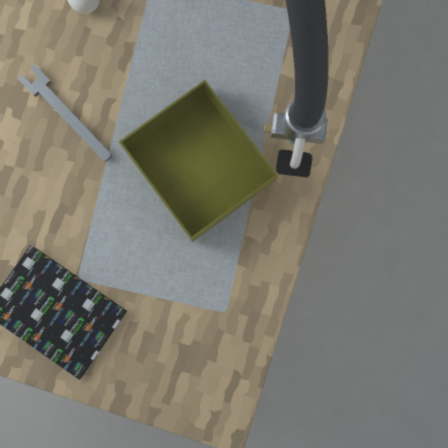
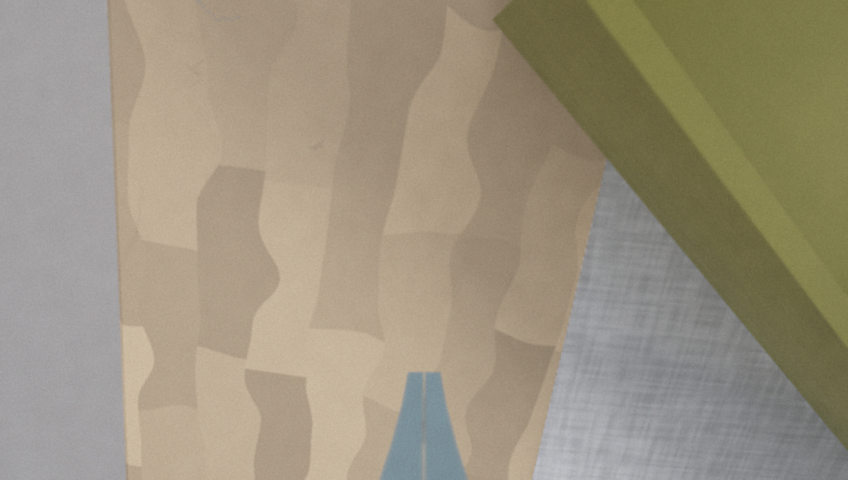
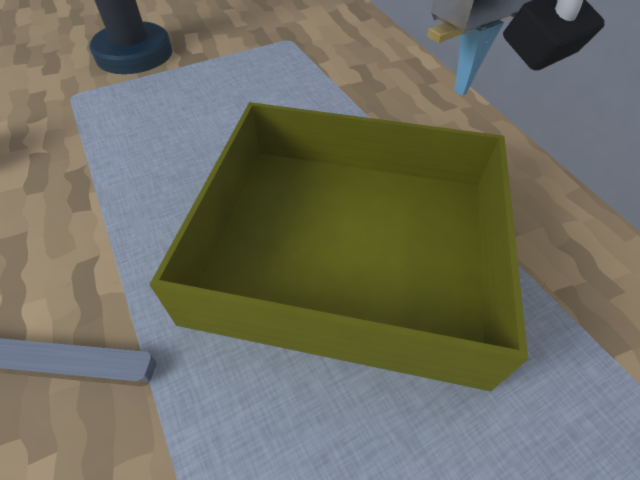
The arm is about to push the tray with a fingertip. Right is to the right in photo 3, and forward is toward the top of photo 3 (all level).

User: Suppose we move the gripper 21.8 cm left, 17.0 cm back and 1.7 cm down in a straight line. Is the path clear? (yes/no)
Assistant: no
